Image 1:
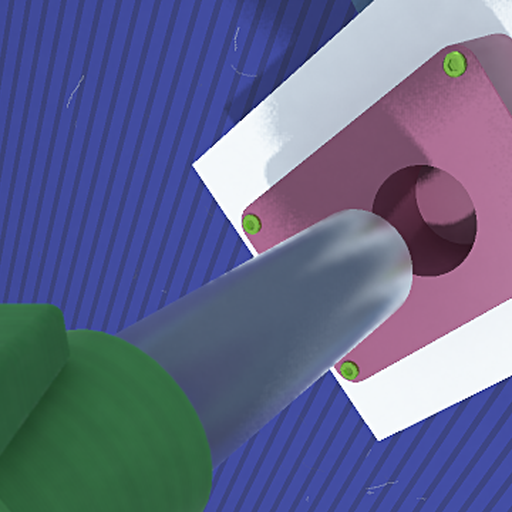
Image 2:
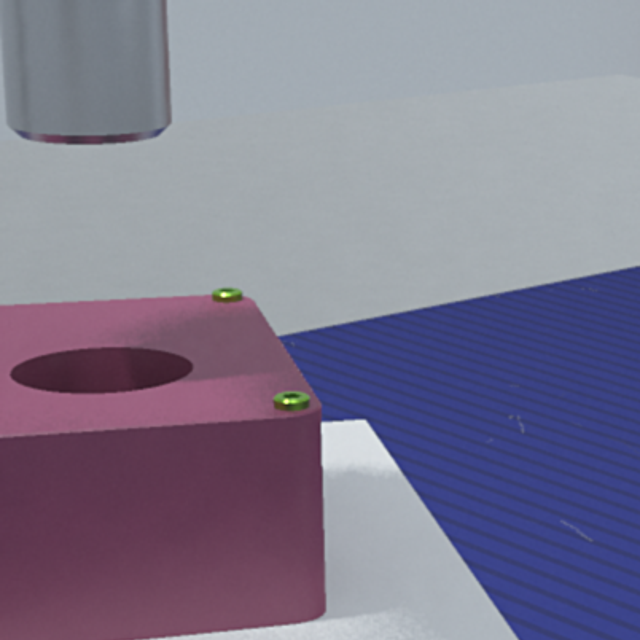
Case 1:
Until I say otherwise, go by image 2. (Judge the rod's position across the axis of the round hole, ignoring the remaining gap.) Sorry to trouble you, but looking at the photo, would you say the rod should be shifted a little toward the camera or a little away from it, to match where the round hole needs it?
away
